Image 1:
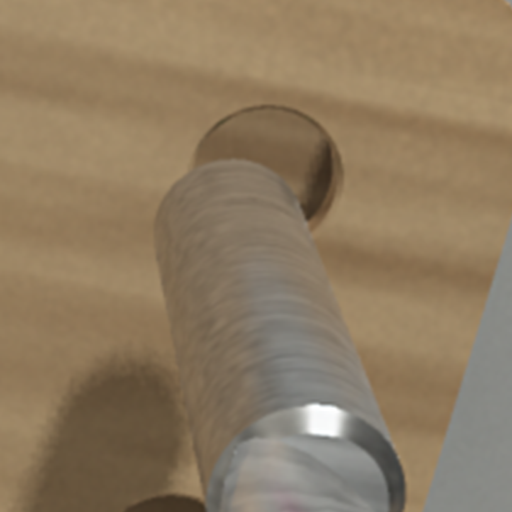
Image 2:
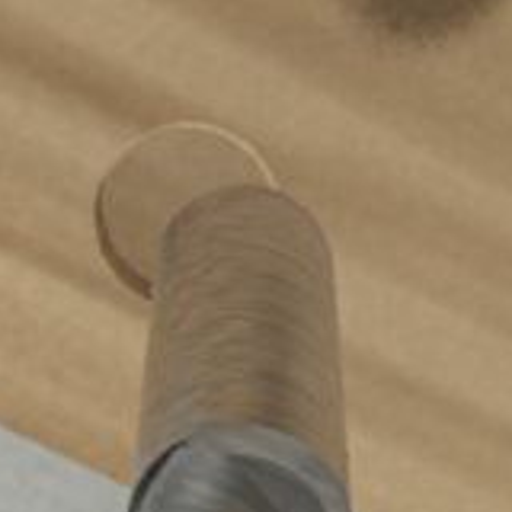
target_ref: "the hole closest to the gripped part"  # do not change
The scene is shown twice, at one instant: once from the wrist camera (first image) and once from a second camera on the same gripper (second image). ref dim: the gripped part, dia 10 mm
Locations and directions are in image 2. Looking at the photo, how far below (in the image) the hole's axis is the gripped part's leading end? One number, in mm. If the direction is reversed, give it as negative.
0.6
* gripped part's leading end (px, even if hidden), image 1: (227, 228)
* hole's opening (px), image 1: (264, 183)
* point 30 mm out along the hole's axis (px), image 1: (316, 328)
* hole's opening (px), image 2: (187, 217)
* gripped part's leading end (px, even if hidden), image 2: (244, 268)
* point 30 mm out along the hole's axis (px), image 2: (175, 363)
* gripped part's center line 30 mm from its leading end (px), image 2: (241, 431)
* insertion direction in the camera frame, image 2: [-0.01, -0.46, 0.89]
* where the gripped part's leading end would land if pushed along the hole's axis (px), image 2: (245, 226)
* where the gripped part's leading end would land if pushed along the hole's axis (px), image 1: (215, 187)
